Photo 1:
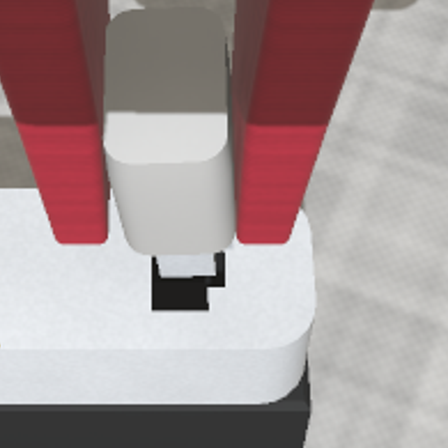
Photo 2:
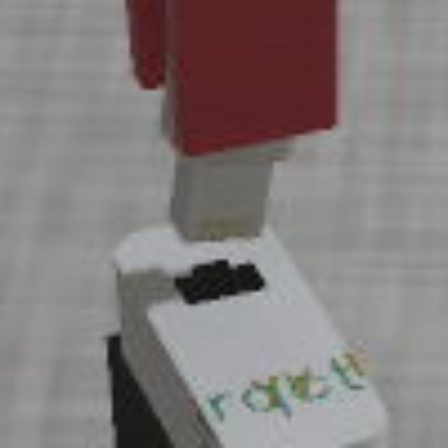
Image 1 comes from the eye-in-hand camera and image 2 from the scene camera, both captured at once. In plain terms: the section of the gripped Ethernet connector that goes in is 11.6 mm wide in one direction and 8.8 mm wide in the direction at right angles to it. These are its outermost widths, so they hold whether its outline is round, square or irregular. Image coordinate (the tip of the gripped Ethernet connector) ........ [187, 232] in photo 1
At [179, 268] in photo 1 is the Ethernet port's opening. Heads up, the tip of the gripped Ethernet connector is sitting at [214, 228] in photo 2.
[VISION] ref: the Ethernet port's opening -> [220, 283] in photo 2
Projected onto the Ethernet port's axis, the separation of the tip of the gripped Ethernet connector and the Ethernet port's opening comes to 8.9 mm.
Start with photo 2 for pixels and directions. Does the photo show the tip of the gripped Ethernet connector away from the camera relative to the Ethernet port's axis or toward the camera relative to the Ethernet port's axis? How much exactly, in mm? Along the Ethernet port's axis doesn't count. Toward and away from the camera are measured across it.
away, 0.9 mm
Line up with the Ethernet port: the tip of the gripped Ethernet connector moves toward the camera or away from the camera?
toward
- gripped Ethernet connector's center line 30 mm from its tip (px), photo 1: [170, 122]
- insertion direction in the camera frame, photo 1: [0.00, 0.60, 0.80]
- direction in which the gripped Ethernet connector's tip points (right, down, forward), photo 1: [0.07, 0.46, 0.88]
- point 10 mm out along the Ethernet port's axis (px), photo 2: [216, 225]
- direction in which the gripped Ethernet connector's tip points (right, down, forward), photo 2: [-0.21, 0.77, 0.61]
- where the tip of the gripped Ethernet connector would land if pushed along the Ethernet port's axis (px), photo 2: [217, 280]
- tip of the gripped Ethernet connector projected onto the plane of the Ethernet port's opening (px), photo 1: [187, 267]
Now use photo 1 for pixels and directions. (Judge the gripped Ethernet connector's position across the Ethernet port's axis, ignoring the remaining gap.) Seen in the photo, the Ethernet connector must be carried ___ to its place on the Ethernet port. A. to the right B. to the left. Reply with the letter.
B
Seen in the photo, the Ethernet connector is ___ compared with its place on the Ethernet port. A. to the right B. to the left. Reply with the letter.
A
